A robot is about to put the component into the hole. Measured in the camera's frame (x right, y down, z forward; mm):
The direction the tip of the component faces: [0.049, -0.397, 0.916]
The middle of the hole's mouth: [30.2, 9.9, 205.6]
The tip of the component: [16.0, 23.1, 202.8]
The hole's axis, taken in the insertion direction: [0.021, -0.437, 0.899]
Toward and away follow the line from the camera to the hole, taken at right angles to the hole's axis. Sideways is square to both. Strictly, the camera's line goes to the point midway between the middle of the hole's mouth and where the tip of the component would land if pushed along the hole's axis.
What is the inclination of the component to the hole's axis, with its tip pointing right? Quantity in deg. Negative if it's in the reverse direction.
1

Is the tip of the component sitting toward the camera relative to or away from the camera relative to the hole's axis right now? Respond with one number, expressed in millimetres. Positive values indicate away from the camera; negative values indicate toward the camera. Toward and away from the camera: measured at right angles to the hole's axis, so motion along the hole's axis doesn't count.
7.9

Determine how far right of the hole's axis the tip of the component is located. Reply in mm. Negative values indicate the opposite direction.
-15.7

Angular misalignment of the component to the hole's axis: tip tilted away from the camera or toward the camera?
Away
